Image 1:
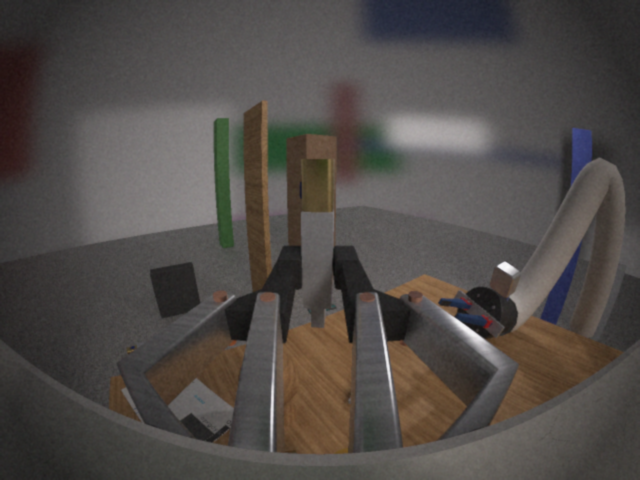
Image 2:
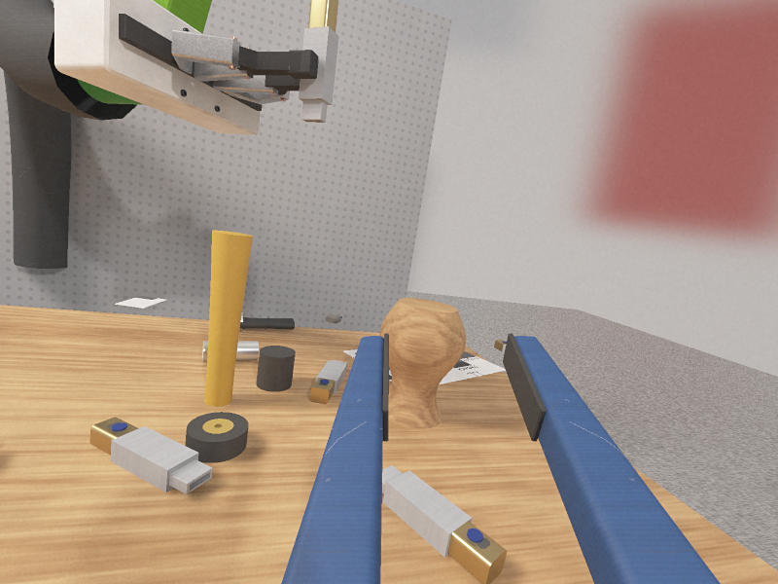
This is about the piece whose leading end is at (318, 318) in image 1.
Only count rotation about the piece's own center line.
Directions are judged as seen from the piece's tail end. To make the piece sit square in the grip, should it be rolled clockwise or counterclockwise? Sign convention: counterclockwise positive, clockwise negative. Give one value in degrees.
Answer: 5

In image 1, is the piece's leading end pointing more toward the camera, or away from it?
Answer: away
